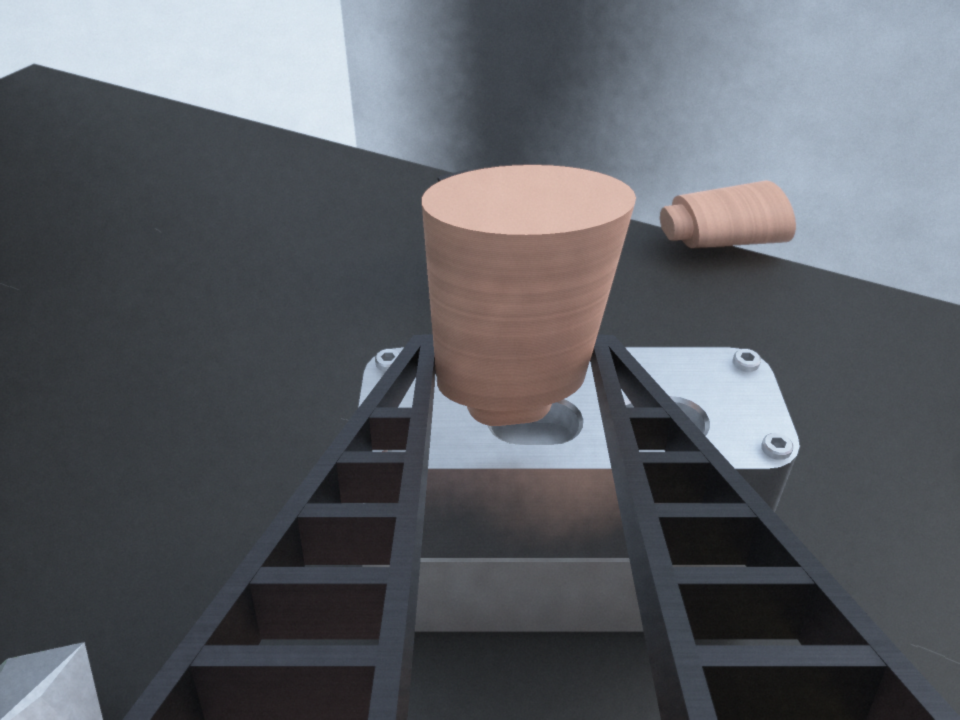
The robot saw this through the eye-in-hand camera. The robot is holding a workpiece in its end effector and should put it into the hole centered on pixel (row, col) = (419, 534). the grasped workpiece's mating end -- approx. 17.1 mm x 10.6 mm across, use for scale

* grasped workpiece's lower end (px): (508, 406)
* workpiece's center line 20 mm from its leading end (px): (516, 329)
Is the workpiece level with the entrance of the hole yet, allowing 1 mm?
no
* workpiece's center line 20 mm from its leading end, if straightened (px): (511, 329)
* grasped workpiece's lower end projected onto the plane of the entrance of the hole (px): (507, 451)
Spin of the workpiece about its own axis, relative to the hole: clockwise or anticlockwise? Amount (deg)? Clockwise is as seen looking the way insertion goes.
11° anticlockwise
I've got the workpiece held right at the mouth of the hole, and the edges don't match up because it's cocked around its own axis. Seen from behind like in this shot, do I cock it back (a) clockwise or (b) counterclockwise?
a
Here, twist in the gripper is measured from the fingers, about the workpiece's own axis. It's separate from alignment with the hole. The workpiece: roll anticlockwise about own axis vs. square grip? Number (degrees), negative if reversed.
11
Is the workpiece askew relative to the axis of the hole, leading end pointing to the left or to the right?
left
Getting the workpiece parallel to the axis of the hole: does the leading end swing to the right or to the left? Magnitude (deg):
3° right
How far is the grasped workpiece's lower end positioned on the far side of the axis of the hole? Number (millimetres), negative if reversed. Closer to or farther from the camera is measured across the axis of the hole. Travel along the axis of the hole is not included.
-9.6
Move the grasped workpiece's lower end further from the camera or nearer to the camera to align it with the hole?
further
